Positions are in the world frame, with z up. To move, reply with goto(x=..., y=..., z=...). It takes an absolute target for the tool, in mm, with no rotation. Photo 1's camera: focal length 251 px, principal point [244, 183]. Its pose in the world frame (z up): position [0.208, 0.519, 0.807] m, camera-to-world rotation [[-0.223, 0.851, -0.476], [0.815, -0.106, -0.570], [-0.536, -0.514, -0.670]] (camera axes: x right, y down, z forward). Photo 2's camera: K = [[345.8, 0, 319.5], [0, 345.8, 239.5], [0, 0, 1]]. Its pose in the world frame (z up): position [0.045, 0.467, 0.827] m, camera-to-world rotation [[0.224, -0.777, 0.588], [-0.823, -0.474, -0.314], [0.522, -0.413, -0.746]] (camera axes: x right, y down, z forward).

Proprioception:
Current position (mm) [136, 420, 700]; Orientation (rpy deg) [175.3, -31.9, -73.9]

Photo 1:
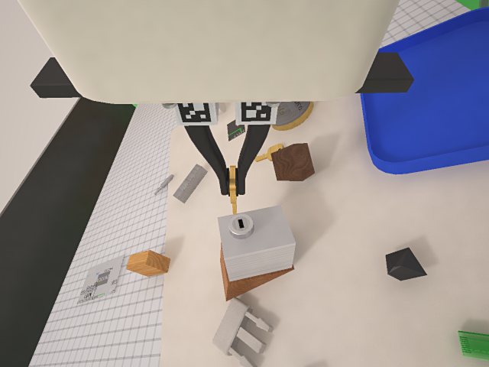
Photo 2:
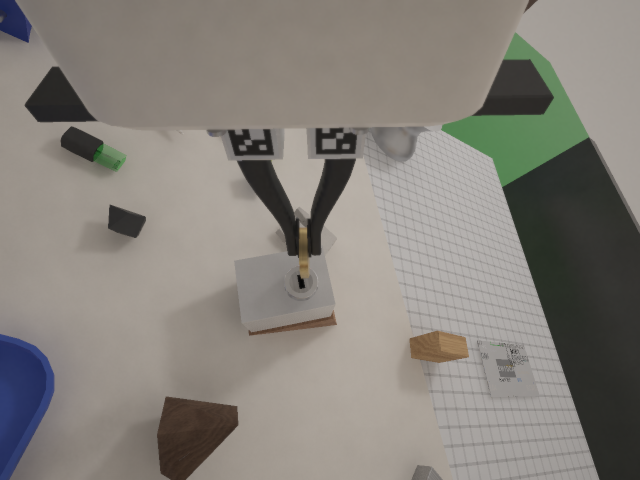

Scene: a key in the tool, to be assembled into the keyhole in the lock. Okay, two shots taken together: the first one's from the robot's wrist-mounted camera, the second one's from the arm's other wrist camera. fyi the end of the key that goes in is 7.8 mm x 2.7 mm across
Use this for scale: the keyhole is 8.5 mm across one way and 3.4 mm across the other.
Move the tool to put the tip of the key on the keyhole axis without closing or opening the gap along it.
goto(x=134, y=422, z=698)
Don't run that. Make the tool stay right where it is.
goto(x=136, y=420, z=700)
